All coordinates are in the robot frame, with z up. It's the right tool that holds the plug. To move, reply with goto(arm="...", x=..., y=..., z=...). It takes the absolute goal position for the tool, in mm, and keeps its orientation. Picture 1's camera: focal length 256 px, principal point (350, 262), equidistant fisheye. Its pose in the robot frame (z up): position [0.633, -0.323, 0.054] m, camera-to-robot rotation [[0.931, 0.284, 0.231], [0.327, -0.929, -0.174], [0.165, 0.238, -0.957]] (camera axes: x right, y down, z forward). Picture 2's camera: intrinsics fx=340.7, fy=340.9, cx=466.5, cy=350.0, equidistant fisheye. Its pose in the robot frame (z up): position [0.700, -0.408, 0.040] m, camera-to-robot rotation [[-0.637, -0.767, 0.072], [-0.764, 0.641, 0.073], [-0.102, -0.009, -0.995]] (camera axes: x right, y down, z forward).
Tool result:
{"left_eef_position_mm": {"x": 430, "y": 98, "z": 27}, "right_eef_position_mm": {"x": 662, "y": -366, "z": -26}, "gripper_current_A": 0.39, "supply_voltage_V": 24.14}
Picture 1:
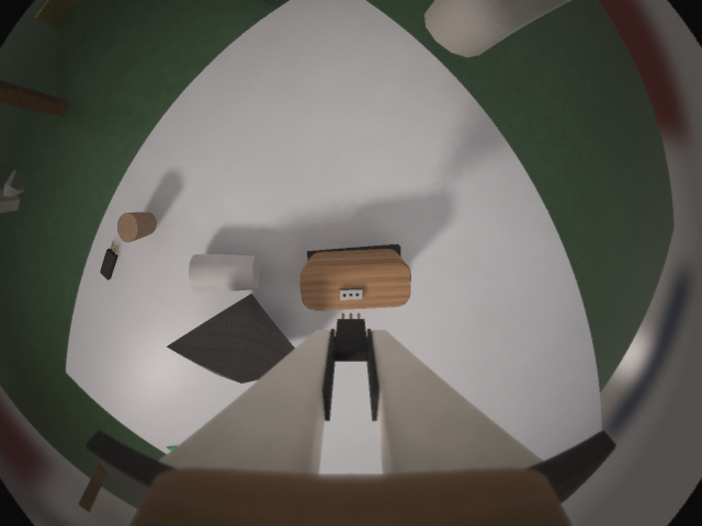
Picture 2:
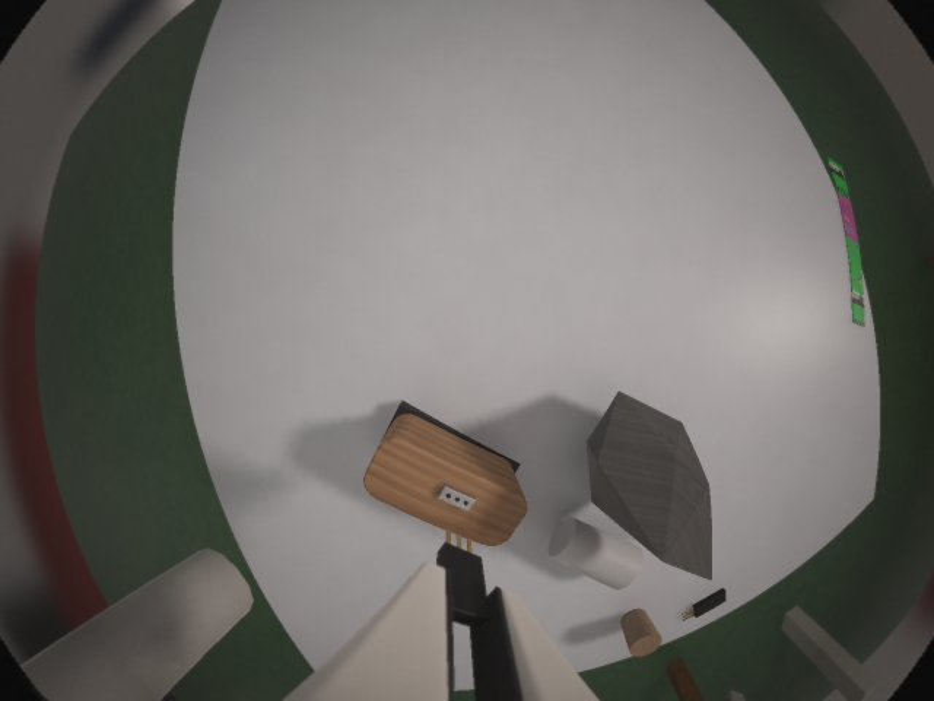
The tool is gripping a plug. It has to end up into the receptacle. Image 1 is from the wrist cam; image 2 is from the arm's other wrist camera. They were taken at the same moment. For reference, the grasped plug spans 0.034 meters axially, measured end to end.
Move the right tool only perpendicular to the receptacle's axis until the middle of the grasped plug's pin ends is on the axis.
goto(arm="right", x=662, y=-366, z=-26)
